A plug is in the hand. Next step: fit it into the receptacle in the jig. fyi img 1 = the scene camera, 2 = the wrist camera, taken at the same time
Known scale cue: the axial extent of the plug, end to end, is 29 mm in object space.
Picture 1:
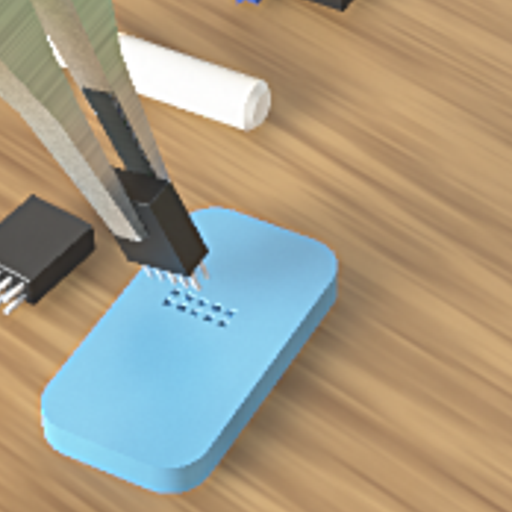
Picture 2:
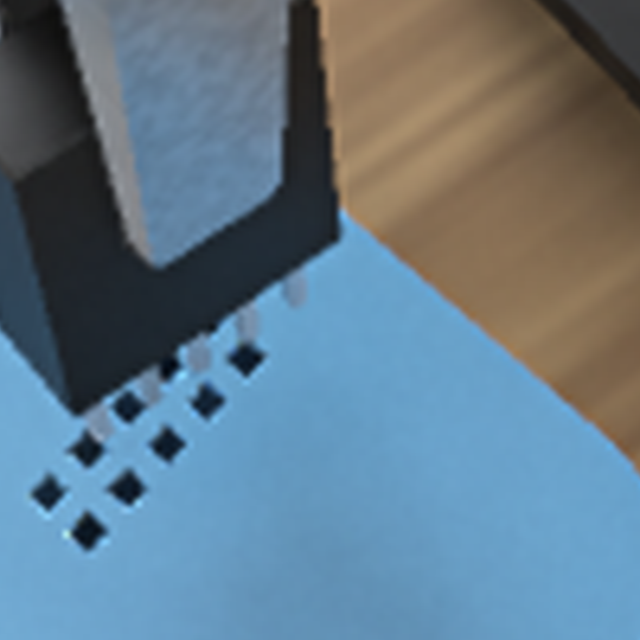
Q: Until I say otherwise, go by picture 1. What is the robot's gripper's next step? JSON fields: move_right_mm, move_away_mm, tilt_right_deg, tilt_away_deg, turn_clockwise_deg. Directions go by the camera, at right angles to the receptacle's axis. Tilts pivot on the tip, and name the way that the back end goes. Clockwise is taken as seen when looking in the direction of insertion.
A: {"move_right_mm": 3.8, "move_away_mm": -3.1, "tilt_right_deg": 19, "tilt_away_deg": -3, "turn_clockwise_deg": -7}
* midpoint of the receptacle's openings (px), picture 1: (199, 307)
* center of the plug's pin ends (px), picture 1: (179, 277)
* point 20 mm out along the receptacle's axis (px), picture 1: (195, 243)
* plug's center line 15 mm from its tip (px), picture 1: (153, 230)
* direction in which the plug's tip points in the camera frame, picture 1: [0.38, 0.70, 0.61]
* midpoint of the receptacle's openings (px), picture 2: (147, 426)
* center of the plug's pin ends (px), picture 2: (182, 345)
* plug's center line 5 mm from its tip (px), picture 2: (173, 298)
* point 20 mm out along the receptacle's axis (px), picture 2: (59, 349)
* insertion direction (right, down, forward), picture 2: [0.20, 0.35, 0.92]
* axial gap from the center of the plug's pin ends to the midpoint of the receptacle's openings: 6.9 mm
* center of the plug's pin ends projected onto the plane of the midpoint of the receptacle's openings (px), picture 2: (208, 372)
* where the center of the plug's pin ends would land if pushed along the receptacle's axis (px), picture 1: (181, 298)
